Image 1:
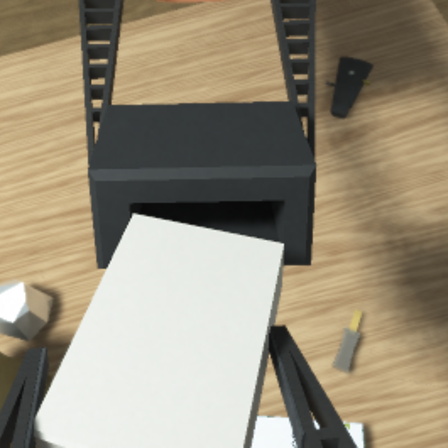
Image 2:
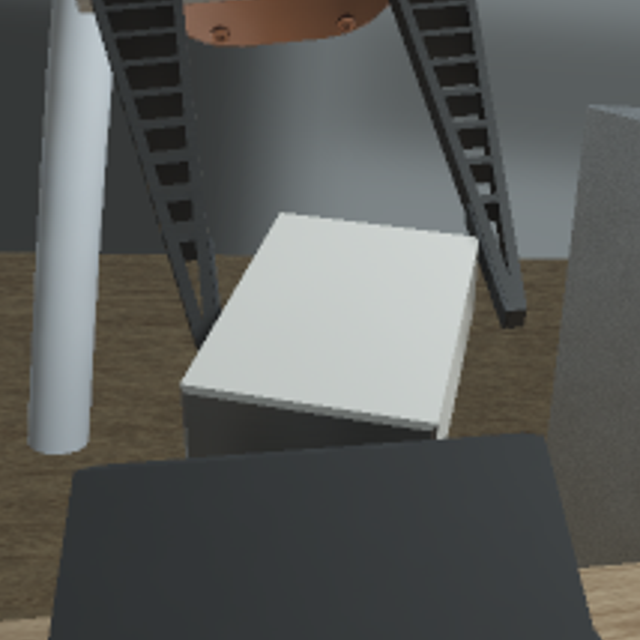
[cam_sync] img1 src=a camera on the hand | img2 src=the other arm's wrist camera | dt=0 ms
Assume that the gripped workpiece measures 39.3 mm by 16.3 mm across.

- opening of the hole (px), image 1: x=207, y=231
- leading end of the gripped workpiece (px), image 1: x=208, y=246
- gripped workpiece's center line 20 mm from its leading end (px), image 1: x=185, y=315
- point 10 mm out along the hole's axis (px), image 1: x=208, y=255
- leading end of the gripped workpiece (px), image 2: x=305, y=449
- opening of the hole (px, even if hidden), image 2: x=308, y=518
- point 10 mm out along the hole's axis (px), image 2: x=305, y=458
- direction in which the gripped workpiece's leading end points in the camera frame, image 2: [-0.19, 0.44, -0.88]
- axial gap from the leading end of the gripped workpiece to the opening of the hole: 9.7 mm
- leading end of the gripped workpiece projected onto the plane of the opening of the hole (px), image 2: x=307, y=507
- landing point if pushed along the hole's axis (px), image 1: x=207, y=223
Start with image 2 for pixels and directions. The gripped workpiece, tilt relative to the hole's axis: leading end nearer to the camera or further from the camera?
nearer
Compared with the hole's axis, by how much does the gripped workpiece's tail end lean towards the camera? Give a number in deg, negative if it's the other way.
-14
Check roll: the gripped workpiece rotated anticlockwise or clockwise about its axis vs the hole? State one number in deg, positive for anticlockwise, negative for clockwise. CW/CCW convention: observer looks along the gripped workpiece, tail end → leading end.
0
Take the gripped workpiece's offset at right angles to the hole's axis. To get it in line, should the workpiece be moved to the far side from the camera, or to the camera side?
To the far side from the camera, 2.7 mm.
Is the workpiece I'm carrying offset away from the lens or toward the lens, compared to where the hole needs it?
It's offset toward the lens.
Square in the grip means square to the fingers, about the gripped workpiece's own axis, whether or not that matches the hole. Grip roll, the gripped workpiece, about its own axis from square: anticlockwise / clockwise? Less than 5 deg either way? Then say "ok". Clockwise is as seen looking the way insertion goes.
ok
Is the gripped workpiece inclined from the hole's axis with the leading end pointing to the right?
no
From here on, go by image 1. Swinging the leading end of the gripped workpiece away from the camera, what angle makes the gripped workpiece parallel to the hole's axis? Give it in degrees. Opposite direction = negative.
13
